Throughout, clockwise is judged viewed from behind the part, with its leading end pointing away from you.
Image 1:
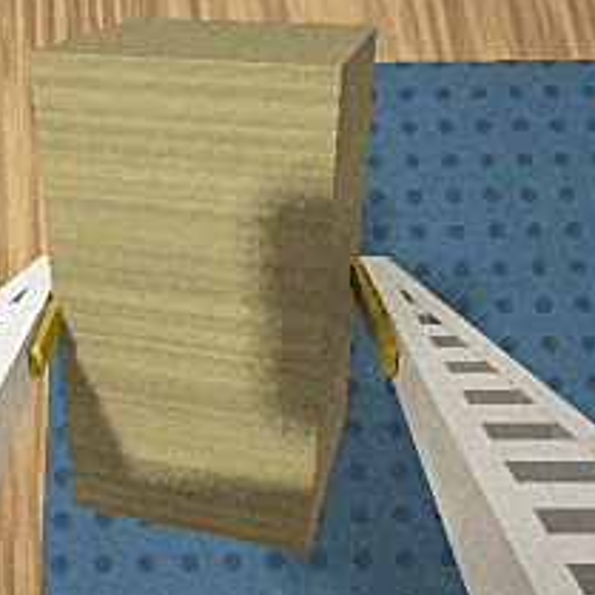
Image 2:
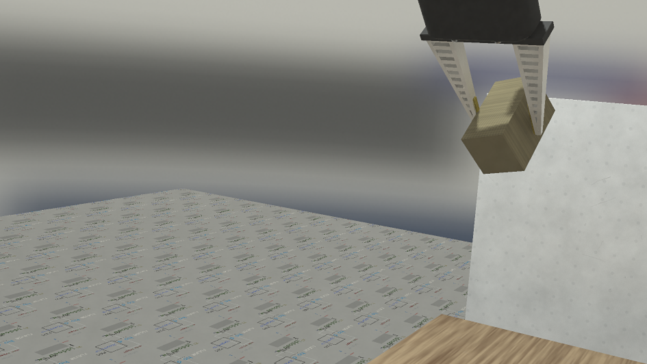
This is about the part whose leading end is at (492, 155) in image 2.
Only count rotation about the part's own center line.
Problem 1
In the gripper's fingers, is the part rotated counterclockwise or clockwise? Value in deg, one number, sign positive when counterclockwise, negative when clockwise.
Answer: -17
